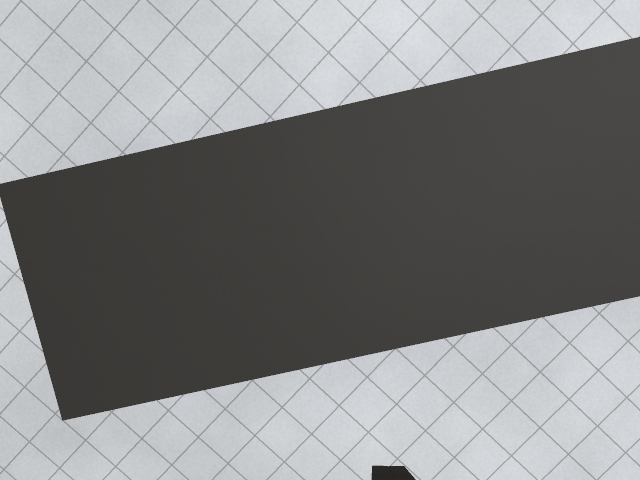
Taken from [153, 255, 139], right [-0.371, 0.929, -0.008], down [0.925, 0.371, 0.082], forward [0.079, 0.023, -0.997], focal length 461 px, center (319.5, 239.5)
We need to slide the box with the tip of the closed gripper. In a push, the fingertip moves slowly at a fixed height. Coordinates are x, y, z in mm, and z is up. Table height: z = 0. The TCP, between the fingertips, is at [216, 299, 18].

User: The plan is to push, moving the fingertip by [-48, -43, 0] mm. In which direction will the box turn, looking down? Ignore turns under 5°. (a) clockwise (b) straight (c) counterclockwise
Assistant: a

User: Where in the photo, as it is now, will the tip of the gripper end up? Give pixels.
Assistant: [304, 259]
